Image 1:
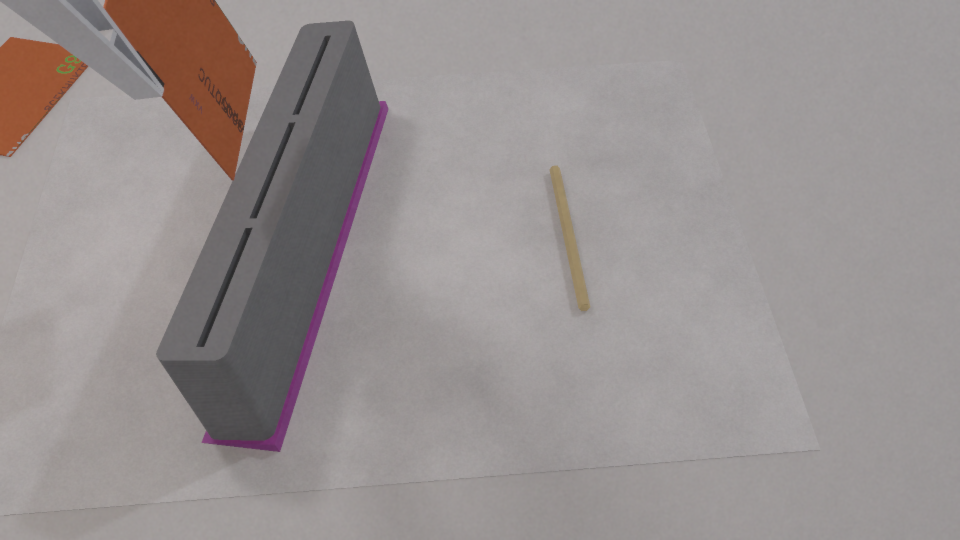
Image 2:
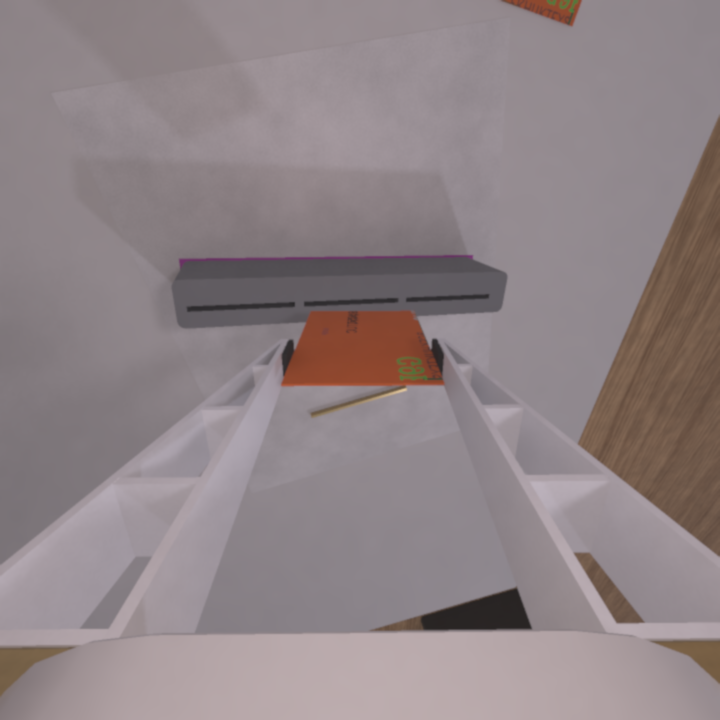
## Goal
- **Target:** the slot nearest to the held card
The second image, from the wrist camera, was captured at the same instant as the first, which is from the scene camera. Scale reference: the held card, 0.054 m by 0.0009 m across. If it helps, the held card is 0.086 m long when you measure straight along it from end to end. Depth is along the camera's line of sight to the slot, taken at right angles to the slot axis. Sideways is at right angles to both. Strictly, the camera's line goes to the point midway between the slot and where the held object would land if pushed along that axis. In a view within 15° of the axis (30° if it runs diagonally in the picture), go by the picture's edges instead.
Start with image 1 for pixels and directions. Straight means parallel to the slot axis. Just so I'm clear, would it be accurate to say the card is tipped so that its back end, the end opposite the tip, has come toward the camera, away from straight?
Yes
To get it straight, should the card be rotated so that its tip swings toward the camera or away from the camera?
Toward the camera
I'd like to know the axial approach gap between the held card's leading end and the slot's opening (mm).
25.2
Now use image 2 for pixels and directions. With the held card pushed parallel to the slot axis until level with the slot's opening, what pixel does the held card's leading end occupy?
(351, 298)
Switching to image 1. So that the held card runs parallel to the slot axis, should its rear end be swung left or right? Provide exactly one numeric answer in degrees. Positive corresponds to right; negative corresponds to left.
9
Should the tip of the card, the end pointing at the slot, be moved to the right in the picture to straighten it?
No
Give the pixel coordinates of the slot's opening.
(273, 168)
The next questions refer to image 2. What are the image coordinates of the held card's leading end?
(362, 311)
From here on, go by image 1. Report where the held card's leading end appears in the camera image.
(244, 119)
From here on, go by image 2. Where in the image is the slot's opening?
(352, 302)
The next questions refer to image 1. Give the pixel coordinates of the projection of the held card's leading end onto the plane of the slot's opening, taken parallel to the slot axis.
(267, 169)
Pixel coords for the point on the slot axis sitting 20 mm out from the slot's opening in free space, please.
(256, 128)
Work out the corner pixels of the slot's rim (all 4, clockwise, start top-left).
(289, 122), (295, 122), (256, 218), (249, 218)
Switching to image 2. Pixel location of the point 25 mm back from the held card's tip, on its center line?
(362, 326)
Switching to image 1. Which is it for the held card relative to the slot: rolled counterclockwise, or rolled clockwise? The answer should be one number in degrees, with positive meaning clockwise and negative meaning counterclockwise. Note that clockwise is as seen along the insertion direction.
-2
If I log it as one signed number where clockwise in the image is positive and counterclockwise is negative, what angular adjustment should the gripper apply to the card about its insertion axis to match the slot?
2°
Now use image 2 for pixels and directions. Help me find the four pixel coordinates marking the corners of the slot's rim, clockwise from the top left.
(303, 301), (398, 297), (398, 302), (304, 306)
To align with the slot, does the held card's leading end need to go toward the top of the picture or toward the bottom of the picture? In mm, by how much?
2.4 mm down
